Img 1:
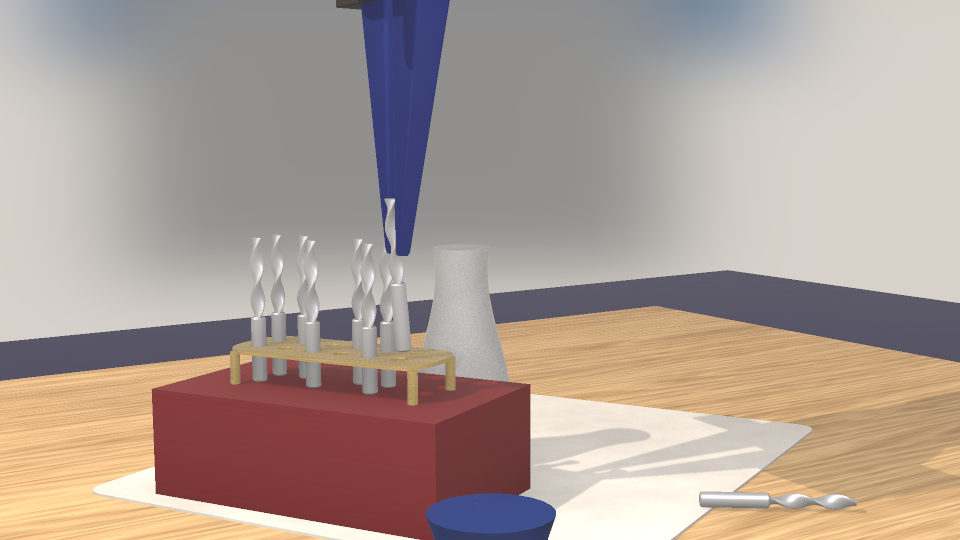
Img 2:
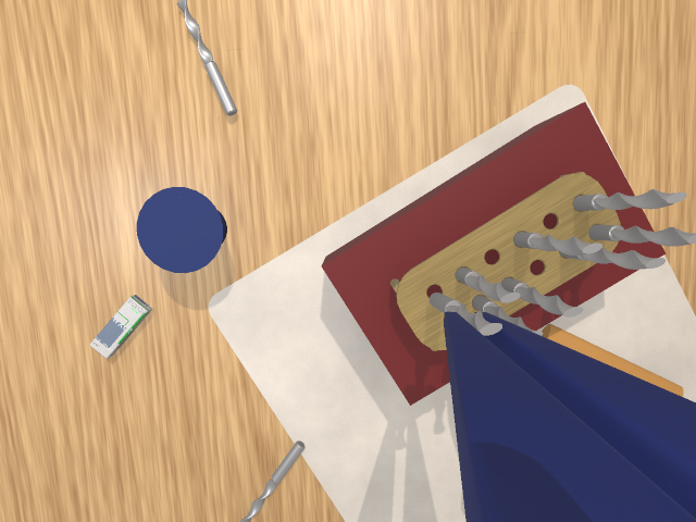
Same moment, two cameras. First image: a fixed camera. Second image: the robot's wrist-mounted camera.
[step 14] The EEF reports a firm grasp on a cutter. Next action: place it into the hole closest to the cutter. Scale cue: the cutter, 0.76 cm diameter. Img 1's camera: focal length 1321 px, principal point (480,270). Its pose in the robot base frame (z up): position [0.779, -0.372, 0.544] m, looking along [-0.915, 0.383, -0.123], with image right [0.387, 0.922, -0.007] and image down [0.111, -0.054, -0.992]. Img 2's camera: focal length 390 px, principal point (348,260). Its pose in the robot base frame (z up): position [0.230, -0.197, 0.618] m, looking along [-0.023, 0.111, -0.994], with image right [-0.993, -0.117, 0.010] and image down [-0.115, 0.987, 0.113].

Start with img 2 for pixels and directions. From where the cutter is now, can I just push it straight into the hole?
No. Tilt the cutter's back end 5 degrees toward the bottom of the picture, pivoting on its leading end. Shift the cutter 2.9 mm toward the top of the picture. Then slide it straight in.
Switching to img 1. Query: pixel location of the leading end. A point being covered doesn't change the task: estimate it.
(404,350)
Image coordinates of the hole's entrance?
(398,359)
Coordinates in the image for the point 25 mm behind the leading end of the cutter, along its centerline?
(399,300)
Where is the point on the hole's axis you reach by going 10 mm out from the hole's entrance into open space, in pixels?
(398,338)
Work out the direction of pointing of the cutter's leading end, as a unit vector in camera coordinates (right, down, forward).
[0.08, 0.98, 0.18]
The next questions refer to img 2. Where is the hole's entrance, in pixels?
(434,292)
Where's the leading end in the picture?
(436,299)
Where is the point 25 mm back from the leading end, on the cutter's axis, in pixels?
(449,306)
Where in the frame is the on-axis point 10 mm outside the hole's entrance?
(439,296)
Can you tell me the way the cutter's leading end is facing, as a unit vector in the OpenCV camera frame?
[0.00, -0.02, 1.00]
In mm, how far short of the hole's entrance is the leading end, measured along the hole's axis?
4.1 mm
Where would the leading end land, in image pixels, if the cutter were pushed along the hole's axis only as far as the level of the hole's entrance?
(434,298)
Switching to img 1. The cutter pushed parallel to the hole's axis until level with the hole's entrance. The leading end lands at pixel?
(404,358)
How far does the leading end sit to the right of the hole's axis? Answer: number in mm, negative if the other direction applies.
+2.6
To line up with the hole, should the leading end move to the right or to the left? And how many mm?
2.6 mm left
